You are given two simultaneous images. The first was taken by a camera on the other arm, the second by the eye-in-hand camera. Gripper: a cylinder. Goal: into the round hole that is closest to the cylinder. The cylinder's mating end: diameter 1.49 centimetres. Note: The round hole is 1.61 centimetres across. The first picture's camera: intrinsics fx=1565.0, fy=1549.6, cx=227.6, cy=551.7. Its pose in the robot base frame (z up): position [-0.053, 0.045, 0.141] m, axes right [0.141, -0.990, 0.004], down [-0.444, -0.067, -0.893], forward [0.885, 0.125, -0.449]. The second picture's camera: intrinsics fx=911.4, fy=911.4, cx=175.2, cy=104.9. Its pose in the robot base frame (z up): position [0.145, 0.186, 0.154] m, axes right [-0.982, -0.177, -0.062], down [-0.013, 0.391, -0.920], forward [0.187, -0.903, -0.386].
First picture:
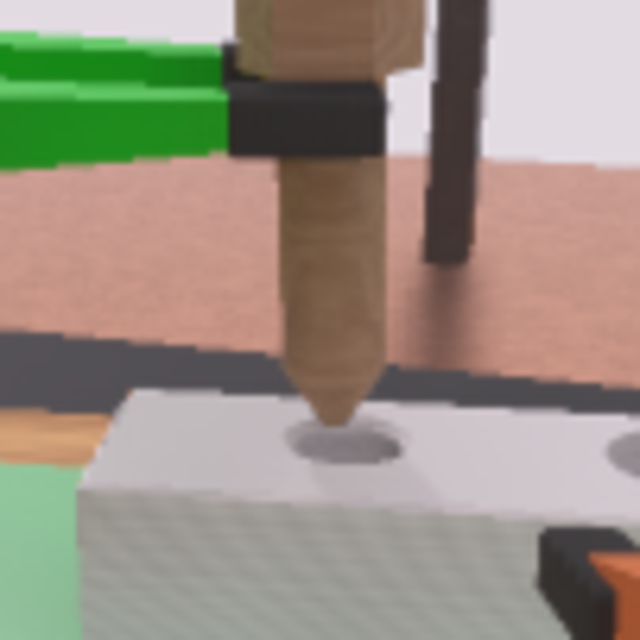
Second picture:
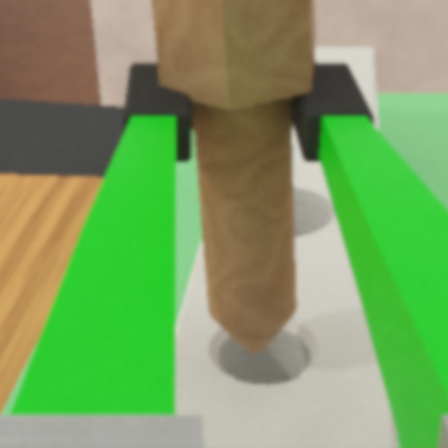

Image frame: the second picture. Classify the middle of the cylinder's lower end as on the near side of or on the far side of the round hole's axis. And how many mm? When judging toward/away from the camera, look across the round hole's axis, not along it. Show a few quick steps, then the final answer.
The second picture: tip at [254, 346], round hole at [263, 347]
The first picture: tip at [334, 422], round hole at [348, 439]
Let g be the gap along the axis, d the offset away from the second picture's camera, and s the offset to the right in the second picture
s ≈ -1.6 mm
In the second picture it looks 0.3 mm out along the axis: 0.79 g + 0.61 d = 0.3
In the first picture it looks -2.1 mm across the axis (right is positive): 1.0 d + 0.06 s = -2.1
Solving: g = 1.9 mm, d = -2.0 mm
Final answer: Near side, 2.0 mm

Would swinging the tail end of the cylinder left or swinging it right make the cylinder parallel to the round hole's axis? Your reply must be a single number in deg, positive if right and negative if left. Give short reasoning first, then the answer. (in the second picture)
Tip at [254, 346]
50 mm back along its center line: [240, 80]
If it were straight, that would be at [245, 74]
The difference has a component of 5.1 px left
At about 6.72 px/mm, that's 5.1 / 6.72 = 0.8 mm
Its tail end leans asin(0.8 / 50) = 1° that way, so its tip points right
Final answer: +1

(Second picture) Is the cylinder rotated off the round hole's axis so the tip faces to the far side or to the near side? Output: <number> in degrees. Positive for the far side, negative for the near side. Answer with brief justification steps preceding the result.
Tip at [254, 346]
50 mm back along its center line: [240, 80]
If it were straight, that would be at [245, 74]
The difference has a component of 5.3 px to the near side
At about 2.42 px/mm, that's 5.3 / 2.42 = 2.2 mm
Its tail end leans asin(2.2 / 50) = 3° that way, so its tip points to the far side
Final answer: +3
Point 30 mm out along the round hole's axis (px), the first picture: [356, 239]
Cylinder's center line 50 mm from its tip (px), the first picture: [330, 73]
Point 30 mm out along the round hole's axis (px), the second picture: [259, 196]
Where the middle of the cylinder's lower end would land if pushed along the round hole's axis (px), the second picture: [254, 355]
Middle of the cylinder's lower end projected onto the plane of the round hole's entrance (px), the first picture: [333, 434]
